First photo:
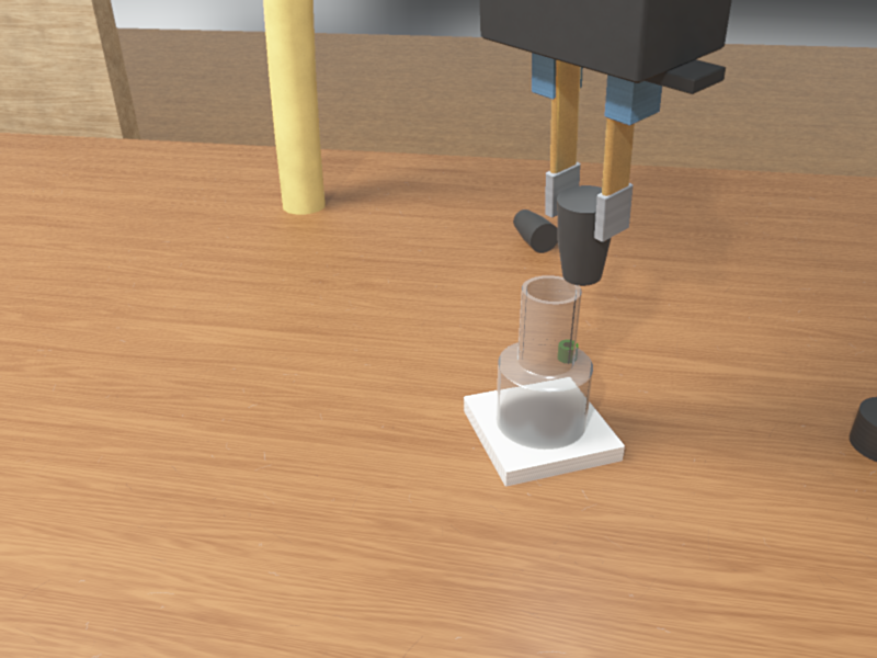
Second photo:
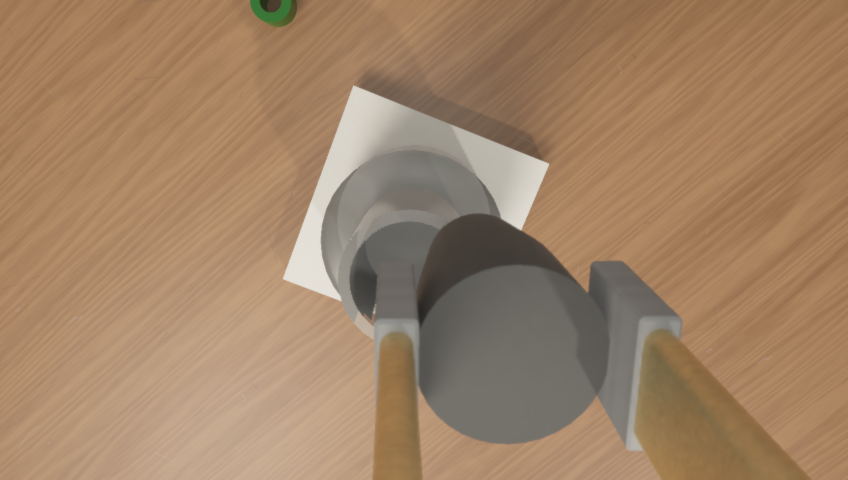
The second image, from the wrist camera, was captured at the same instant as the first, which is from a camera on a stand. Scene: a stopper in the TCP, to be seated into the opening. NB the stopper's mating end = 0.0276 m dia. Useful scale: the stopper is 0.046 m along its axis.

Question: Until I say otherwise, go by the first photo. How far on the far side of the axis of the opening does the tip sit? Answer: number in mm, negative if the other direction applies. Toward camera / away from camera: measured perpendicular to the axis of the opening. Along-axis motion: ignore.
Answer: -4.1

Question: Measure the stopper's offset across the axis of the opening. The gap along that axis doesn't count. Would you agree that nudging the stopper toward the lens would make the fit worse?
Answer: Yes

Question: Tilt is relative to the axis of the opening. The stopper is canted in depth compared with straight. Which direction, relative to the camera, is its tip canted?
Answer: Away from the camera

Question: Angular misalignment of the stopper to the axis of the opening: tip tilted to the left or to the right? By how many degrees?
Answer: Right, 2.6°
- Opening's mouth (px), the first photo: (551, 289)
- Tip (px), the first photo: (582, 275)
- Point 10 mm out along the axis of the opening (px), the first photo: (552, 273)
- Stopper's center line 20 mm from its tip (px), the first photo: (583, 243)
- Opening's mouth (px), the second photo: (409, 280)
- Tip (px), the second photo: (476, 261)
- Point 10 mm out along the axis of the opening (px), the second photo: (408, 291)
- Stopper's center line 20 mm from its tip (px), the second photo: (489, 295)
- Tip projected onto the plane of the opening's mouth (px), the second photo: (472, 250)
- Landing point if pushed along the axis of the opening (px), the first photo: (580, 295)
